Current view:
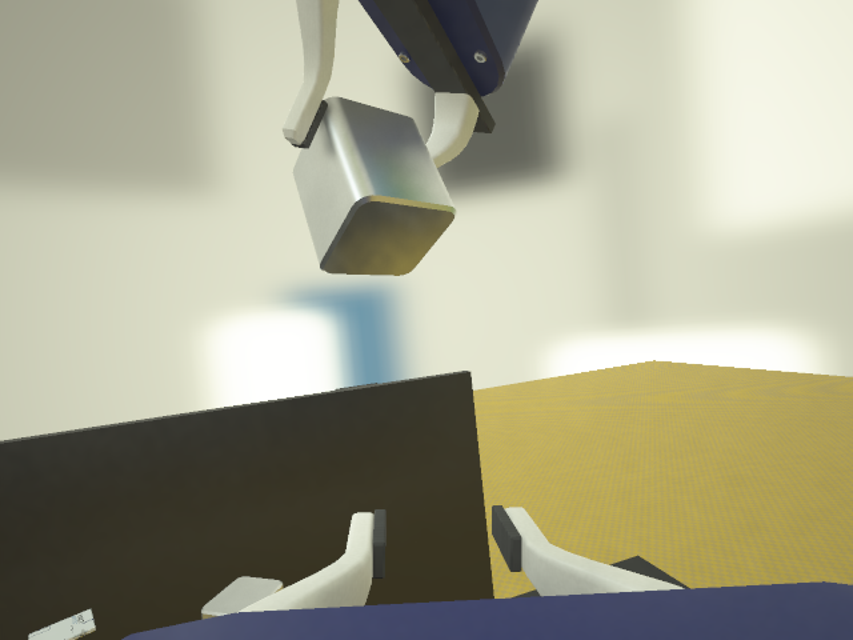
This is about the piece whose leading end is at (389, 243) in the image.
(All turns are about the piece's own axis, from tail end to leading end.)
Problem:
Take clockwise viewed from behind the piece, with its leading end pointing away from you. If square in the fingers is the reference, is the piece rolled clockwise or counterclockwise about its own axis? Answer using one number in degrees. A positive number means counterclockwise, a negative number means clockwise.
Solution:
-29
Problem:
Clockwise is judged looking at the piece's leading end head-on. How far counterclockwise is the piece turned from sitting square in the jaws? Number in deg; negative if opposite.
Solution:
29
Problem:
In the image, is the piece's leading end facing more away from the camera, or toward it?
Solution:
Toward
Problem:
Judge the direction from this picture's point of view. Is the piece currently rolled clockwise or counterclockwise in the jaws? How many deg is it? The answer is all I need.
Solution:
Counterclockwise, 29°
